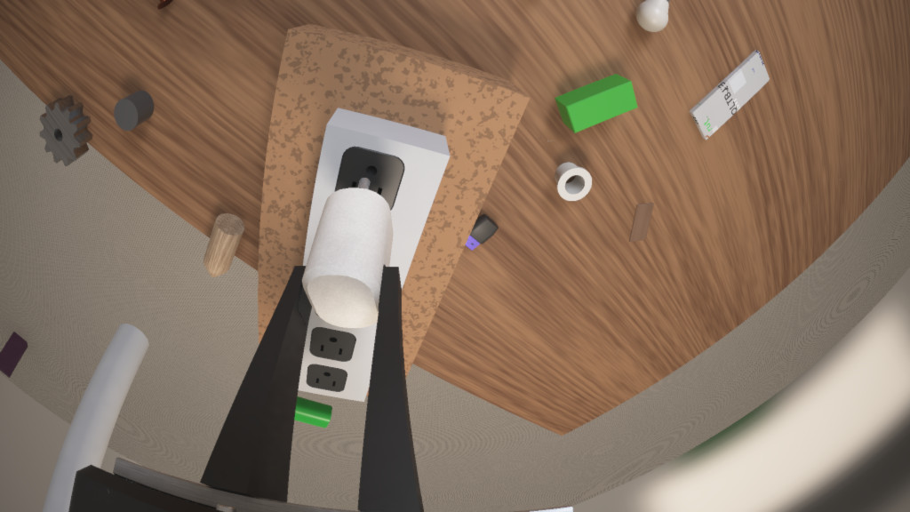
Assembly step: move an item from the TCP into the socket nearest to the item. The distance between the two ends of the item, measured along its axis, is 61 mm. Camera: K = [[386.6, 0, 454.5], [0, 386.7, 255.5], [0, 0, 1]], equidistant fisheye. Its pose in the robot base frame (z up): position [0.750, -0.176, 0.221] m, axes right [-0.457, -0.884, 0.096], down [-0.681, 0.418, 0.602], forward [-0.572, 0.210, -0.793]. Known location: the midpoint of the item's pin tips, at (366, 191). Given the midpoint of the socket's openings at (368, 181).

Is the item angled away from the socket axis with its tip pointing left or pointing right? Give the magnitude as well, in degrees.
1 degree right
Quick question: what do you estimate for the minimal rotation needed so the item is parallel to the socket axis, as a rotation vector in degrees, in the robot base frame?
[9, 8, 0]
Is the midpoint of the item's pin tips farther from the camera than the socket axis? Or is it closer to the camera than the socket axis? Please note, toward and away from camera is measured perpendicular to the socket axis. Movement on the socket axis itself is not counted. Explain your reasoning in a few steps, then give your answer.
Tip at (366, 191), socket at (368, 181)
Gap along the axis ≈ 8.0 mm
Pushed straight in, it lands at (368, 183)
Its miss has a component of 1.9 px farther from the camera
Scale that way ≈ 1.89 px/mm
Offset = 1.9 / 1.89 = 1.0 mm
Answer: farther
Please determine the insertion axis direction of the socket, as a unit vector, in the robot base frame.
[0.00, 0.00, -1.00]
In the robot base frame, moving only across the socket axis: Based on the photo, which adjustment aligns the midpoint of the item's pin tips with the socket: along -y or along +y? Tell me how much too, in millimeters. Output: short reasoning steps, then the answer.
Move right ≈ 0.0 mm, along [-0.71, -0.71, 0.00]
Move farther from the camera ≈ -1.0 mm, along [-0.71, 0.71, 0.00]
y: 0.0 × -0.71 + -1.0 × 0.71 = -0.7 mm
Answer: 0.7 mm -y
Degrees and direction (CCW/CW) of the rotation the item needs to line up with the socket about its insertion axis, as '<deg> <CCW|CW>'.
19 CW
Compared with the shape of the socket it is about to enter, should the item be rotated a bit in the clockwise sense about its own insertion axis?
Yes
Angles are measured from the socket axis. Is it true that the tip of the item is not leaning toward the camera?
No
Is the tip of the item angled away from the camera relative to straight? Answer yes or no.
no
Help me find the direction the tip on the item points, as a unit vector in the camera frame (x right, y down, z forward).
[-0.02, -0.75, 0.66]
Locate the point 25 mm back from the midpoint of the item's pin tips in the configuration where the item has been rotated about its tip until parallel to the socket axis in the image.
(360, 220)
